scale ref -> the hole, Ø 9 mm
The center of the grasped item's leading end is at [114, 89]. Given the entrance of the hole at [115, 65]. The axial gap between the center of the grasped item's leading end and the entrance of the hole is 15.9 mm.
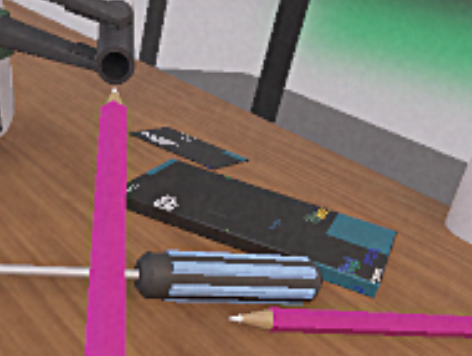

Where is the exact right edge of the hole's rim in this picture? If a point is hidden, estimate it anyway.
[129, 66]
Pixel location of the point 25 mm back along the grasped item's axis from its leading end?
[113, 133]
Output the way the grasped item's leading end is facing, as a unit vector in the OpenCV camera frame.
[-0.01, -0.72, 0.70]
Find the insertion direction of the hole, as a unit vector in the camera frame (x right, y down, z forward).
[-0.01, -0.71, 0.70]
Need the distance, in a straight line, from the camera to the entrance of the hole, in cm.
21.4 cm
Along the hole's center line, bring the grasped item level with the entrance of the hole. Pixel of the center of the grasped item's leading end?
[115, 66]
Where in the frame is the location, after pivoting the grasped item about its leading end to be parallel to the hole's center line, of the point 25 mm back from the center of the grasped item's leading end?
[113, 133]
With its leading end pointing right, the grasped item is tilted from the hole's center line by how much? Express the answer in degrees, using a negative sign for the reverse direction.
0
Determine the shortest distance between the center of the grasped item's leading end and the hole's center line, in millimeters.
0.1
